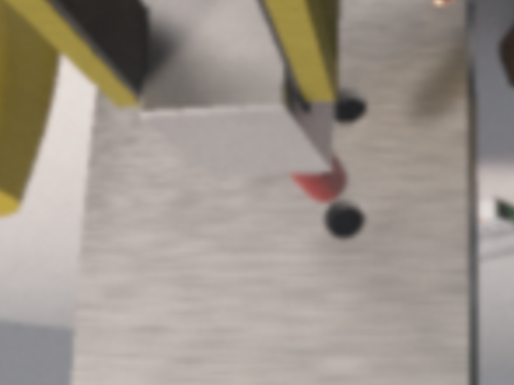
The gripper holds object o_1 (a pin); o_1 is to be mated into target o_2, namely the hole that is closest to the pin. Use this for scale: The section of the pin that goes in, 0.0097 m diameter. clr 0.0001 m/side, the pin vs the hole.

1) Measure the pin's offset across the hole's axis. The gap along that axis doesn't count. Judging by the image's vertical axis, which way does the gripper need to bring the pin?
Down
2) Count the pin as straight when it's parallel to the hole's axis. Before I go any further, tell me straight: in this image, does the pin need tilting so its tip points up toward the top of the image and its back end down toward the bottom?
No
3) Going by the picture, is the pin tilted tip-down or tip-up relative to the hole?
tip-up
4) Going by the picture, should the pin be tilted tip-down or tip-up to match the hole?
tip-down
